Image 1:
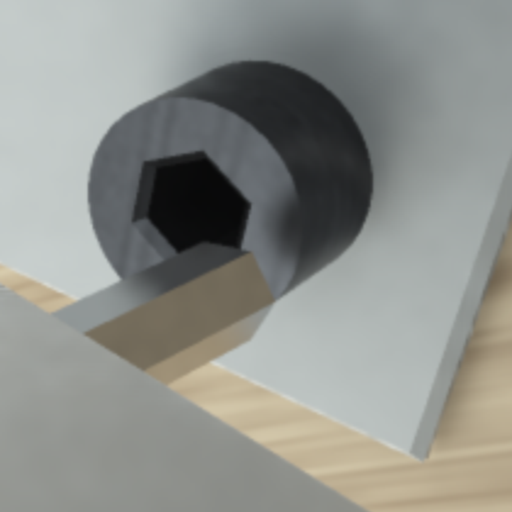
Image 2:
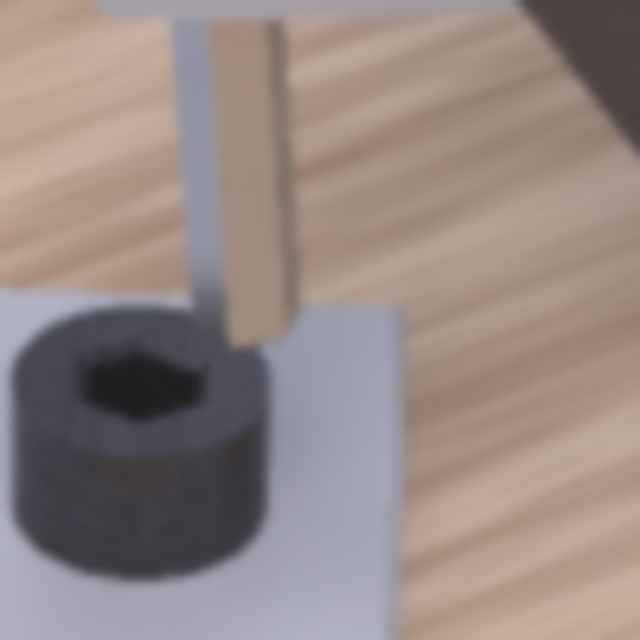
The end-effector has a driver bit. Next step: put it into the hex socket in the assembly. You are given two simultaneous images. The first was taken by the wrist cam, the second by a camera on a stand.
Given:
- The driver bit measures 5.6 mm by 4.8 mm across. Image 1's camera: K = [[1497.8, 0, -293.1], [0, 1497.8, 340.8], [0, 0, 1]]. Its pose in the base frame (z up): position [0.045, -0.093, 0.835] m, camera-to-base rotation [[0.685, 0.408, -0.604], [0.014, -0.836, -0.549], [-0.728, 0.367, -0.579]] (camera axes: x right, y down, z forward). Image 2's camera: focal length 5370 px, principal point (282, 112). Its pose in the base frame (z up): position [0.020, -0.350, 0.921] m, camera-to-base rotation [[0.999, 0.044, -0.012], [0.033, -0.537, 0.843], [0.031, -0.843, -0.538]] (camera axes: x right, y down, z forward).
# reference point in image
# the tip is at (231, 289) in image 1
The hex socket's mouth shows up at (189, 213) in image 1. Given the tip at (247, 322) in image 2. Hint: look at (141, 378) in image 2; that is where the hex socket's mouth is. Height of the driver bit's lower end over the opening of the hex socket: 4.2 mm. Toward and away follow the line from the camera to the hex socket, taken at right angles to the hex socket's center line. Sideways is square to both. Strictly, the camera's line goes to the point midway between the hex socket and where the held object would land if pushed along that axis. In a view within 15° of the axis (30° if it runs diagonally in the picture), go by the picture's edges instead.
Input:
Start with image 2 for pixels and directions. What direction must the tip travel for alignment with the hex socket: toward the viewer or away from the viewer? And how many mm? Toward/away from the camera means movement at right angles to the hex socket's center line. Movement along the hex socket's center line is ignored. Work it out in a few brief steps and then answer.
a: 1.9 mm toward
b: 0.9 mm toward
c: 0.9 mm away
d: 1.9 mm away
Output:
Image 2: tip at (247, 322), hex socket at (141, 378)
Image 1: tip at (231, 289), hex socket at (189, 213)
Let g be the gap along the axis, d the offset away from image 2's camera, and s the offset to the right in image 2
s ≈ 5.2 mm
In image 2 it looks 2.9 mm out along the axis: 0.82 g + 0.58 d - 0.01 s = 2.9
In image 1 it looks 0.2 mm out along the axis: 0.6 g - 0.58 d - 0.55 s = 0.2
Solving: g = 4.2 mm, d = -0.9 mm
Final answer: c
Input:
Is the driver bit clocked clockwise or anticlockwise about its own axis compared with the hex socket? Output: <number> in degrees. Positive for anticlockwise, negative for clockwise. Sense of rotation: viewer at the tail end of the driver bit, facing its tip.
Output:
-16
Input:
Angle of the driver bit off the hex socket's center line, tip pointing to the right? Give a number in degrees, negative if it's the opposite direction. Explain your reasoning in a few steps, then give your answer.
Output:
Tip at (247, 322)
10 mm back along its center line: (236, 150)
If it were straight, that would be at (253, 152)
The difference has a component of 17.0 px to the left
At about 20.71 px/mm, that's 17.0 / 20.71 = 0.8 mm
Its tail end leans asin(0.8 / 10) = 5° that way, so its tip points to the right
Final answer: +5
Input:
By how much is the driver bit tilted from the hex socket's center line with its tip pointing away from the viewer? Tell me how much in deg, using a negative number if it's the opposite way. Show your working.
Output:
Tip at (247, 322)
10 mm back along its center line: (236, 150)
If it were straight, that would be at (253, 152)
The difference has a component of 2.5 px away from the viewer
At about 11.27 px/mm, that's 2.5 / 11.27 = 0.2 mm
Its tail end leans asin(0.2 / 10) = 1° that way, so its tip points toward the viewer
Final answer: -1
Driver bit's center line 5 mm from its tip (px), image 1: (171, 318)
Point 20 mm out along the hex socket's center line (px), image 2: (148, 37)
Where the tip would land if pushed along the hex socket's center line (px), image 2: (245, 392)
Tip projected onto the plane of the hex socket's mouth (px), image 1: (272, 261)
